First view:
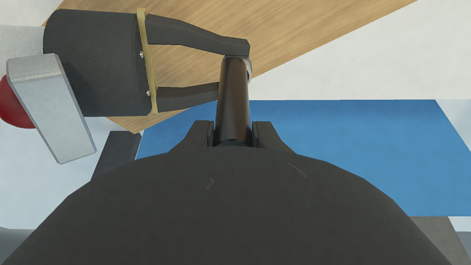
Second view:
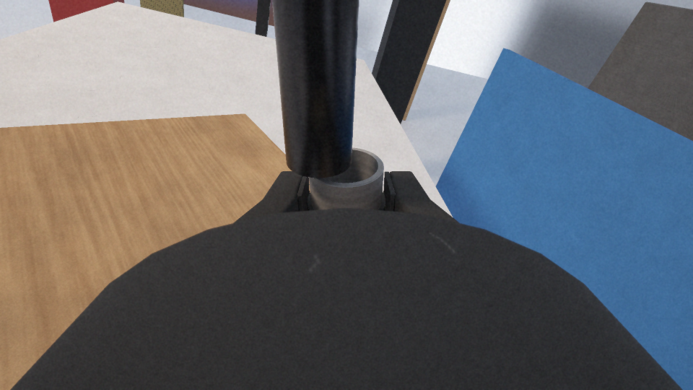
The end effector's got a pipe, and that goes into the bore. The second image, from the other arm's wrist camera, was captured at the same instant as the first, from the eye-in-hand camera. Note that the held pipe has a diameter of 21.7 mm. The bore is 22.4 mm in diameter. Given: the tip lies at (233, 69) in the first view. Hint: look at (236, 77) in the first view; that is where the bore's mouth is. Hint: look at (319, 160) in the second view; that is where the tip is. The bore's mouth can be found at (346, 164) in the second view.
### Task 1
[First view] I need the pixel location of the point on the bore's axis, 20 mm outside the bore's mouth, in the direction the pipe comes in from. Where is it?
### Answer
(236, 88)

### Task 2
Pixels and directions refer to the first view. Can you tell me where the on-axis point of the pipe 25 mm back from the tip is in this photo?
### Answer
(233, 84)

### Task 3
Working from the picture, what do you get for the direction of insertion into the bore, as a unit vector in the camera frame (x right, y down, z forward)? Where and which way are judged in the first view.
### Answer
[0.00, -0.64, 0.76]

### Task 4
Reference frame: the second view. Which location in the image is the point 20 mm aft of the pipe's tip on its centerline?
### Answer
(317, 101)

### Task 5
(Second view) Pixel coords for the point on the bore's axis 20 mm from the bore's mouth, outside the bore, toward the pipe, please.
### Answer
(345, 109)

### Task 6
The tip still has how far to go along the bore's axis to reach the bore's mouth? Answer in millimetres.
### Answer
4.0 mm

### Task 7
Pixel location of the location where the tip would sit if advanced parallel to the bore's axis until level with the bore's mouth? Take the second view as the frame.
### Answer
(319, 170)

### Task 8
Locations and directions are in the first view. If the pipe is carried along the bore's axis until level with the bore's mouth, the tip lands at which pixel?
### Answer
(233, 67)

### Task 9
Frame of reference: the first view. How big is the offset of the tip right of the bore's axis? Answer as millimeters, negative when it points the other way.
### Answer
-2.5

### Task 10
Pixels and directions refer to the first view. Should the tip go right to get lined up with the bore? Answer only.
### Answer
Yes

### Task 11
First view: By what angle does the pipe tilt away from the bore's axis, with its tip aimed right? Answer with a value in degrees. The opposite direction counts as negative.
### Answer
0

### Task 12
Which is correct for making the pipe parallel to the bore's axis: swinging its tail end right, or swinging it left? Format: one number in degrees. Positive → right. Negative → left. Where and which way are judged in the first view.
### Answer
0

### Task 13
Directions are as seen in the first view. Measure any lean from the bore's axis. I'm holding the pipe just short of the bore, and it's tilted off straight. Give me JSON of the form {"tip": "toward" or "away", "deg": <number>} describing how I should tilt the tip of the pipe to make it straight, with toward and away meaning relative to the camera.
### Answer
{"tip": "away", "deg": 2}

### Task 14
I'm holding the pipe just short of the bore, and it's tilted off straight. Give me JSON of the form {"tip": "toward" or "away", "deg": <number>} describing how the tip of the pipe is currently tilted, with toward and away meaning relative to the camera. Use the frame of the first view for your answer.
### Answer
{"tip": "toward", "deg": 2}

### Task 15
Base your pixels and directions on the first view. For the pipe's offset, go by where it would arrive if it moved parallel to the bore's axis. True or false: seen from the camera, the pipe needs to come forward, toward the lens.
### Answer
False

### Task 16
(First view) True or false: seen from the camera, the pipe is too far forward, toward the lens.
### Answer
True

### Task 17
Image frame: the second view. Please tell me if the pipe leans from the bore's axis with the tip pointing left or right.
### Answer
Left
